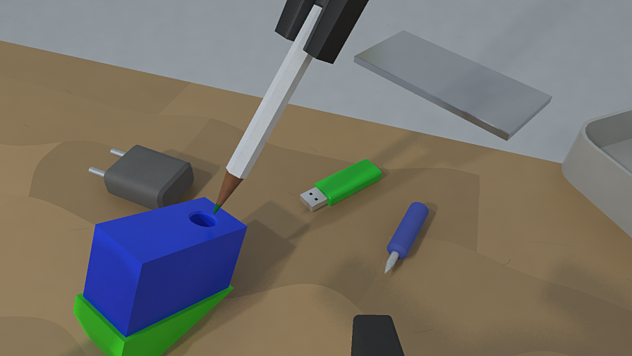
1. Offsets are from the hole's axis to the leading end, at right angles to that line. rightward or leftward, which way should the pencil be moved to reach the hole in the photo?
leftward

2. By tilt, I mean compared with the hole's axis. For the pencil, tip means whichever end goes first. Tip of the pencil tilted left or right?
Left

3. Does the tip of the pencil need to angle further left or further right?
Further right

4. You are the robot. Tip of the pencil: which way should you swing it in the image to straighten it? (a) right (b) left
a

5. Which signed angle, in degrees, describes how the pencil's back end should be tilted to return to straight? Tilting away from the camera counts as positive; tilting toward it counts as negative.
-7°

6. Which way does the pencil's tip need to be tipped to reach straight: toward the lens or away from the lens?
Away from the lens, by 7°.

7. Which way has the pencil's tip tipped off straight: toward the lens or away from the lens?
Toward the lens, by 7°.
